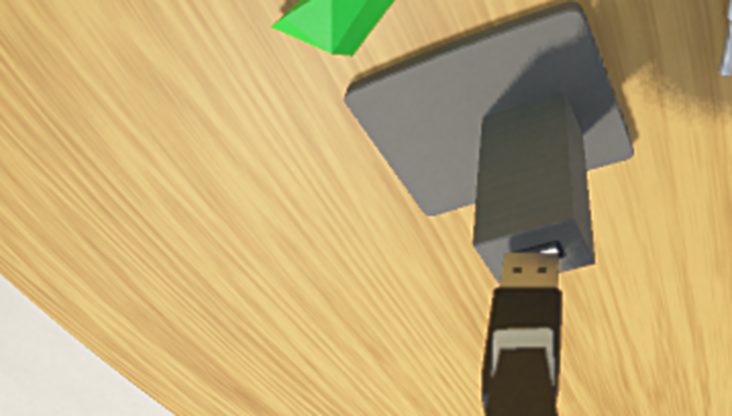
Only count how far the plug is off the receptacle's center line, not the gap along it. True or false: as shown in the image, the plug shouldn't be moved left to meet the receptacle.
True
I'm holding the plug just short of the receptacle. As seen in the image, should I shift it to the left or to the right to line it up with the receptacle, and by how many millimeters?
To the right, 1 mm
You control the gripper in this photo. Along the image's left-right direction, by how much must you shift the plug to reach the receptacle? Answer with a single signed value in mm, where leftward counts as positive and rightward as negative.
-1 mm
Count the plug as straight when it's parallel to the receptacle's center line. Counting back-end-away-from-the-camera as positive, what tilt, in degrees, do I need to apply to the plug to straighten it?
7 degrees
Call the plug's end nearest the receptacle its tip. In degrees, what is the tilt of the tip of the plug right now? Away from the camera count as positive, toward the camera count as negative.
+7°
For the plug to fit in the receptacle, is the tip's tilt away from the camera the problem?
Yes
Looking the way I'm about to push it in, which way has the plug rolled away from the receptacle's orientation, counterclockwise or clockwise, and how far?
Clockwise, 18°.
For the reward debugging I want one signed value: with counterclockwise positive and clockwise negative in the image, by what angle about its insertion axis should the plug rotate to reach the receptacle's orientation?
18°
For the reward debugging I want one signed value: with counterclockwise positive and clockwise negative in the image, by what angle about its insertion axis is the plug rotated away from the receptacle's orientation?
-18°
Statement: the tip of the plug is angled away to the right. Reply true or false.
true
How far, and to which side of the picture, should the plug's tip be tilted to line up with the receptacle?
4° to the left
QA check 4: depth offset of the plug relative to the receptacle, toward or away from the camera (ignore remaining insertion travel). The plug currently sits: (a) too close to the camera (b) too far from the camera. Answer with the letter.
a
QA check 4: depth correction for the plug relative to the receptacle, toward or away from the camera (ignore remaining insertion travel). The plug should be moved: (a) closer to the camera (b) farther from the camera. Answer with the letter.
b
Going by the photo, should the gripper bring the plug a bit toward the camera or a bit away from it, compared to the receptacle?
A bit away from the camera, 2 mm.
